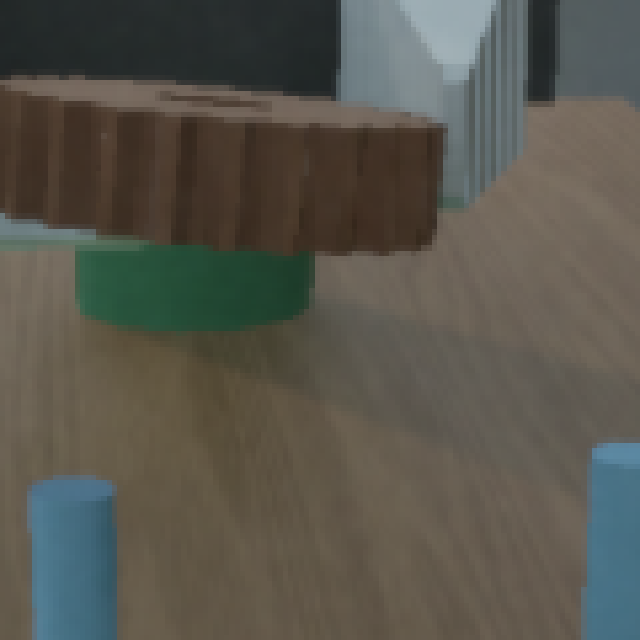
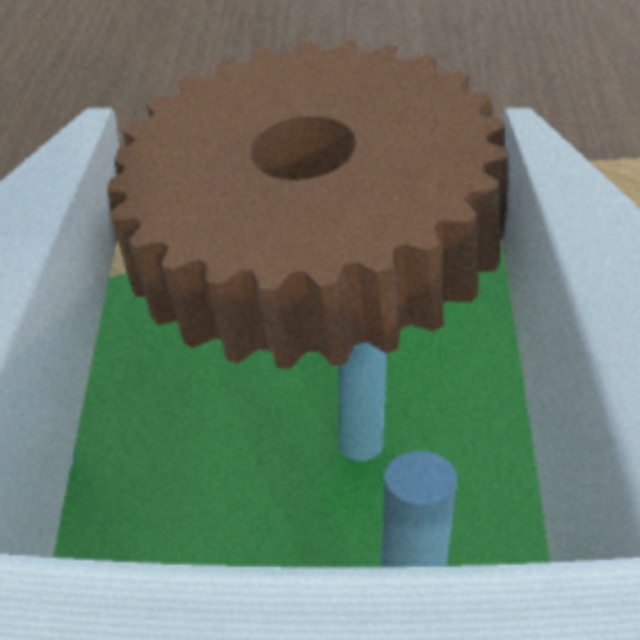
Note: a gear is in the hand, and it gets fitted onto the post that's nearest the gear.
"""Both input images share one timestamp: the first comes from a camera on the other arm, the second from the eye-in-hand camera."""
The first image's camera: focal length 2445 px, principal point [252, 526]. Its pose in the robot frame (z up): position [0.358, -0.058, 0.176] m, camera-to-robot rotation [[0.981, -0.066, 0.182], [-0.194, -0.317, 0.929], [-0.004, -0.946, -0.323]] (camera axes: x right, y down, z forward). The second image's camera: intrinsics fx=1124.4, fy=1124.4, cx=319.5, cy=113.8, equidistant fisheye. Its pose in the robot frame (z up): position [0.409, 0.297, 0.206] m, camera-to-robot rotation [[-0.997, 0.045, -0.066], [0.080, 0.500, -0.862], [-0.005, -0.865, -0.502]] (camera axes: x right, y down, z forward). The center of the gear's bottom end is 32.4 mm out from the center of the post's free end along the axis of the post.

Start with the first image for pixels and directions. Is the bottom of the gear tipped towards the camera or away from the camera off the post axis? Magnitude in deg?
towards, 5°
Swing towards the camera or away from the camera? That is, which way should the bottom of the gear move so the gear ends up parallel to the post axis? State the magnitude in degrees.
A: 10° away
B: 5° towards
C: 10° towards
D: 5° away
D
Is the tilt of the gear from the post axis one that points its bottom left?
yes
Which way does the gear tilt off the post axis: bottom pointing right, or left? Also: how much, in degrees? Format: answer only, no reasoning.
left, 6°
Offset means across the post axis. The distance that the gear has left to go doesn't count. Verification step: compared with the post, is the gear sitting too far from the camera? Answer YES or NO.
NO
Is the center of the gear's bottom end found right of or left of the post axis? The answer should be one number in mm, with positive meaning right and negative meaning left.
14.6
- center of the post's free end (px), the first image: [72, 489]
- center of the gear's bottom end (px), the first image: [204, 220]
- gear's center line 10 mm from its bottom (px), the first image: [212, 121]
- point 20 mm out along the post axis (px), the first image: [67, 313]
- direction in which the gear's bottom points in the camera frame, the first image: [-0.09, 0.97, 0.23]
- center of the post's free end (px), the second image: [420, 477]
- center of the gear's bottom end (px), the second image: [314, 225]
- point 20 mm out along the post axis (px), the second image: [429, 368]
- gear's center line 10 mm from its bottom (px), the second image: [305, 160]
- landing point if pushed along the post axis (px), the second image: [316, 411]
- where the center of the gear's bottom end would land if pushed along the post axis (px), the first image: [207, 520]
